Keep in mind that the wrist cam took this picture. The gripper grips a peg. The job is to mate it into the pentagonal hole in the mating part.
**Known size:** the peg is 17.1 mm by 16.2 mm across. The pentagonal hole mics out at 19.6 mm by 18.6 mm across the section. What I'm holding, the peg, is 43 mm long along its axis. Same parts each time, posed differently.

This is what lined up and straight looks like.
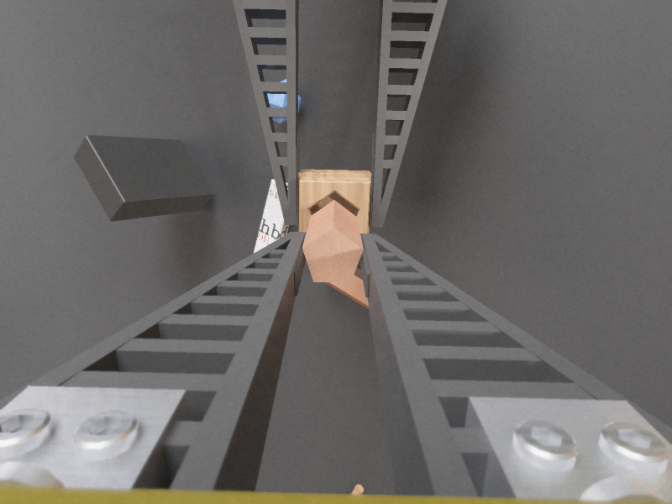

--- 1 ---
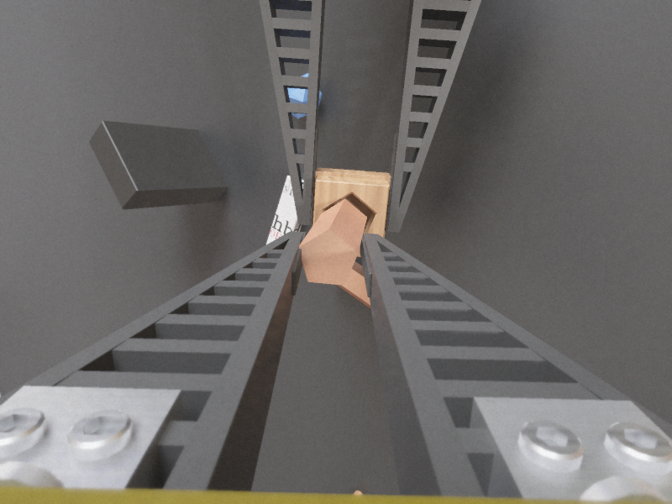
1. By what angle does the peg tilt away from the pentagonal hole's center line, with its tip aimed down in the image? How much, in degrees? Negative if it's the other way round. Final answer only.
-1
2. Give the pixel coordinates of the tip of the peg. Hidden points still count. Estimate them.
(343, 222)
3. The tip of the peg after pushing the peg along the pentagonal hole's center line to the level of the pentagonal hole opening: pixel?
(344, 220)

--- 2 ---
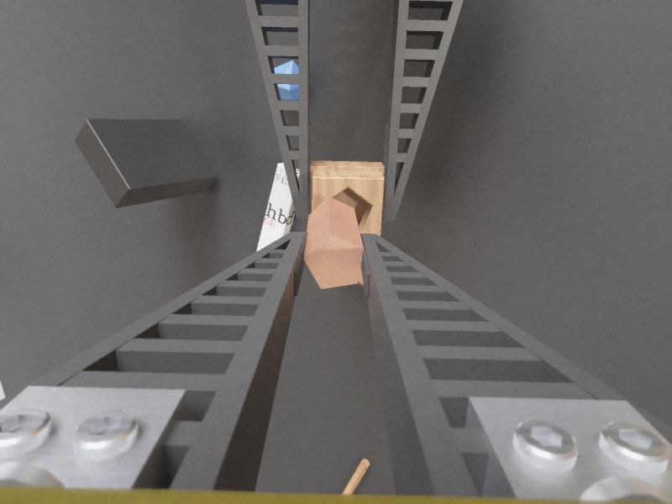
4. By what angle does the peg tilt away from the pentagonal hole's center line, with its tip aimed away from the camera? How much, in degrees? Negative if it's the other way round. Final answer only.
0
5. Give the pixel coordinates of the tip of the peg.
(332, 219)
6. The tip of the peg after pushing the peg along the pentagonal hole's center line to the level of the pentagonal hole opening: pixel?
(332, 212)
